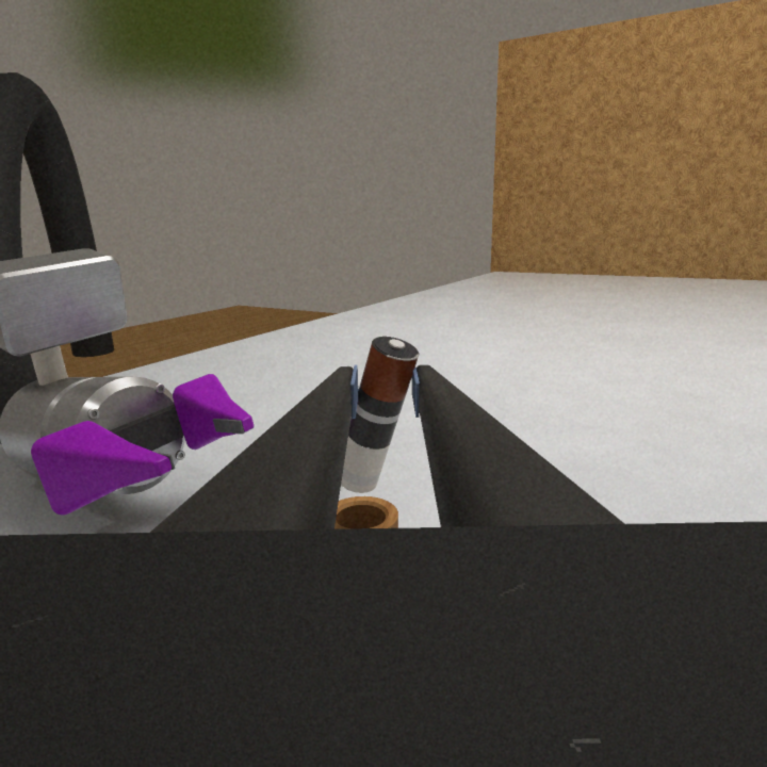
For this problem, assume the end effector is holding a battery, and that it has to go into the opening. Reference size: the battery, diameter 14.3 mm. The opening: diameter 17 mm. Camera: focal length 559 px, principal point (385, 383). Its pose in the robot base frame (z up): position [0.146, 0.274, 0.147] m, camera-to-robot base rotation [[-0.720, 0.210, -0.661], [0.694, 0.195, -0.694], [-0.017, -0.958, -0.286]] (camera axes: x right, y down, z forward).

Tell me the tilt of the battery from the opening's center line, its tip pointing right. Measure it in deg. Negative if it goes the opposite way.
-15

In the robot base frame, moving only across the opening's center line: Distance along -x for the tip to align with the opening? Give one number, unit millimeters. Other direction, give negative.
+1.2

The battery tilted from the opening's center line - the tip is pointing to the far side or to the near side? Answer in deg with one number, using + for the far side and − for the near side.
+13

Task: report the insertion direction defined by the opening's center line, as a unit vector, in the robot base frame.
[0.00, 0.00, -1.00]

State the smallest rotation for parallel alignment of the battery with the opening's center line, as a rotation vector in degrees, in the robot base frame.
[20, 3, 0]

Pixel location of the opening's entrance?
(360, 514)

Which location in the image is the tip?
(356, 479)

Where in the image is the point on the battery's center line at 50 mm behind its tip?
(395, 346)

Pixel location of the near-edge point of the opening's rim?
(361, 527)

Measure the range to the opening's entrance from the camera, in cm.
19.5 cm

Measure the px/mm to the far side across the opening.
1.5

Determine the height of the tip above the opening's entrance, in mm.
13.4 mm

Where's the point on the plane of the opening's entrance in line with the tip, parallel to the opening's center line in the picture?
(357, 515)
